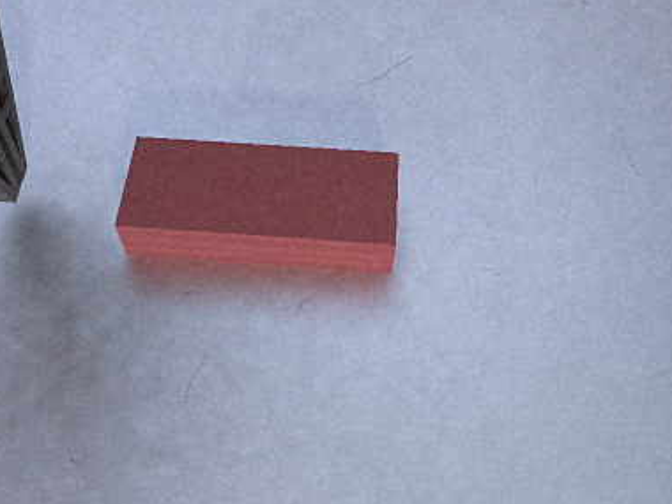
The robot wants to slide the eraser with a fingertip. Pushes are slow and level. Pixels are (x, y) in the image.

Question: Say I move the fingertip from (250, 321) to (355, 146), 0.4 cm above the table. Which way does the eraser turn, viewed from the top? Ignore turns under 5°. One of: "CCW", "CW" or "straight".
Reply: CCW

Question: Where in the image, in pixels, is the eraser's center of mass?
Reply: (262, 204)

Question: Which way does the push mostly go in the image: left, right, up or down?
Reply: up
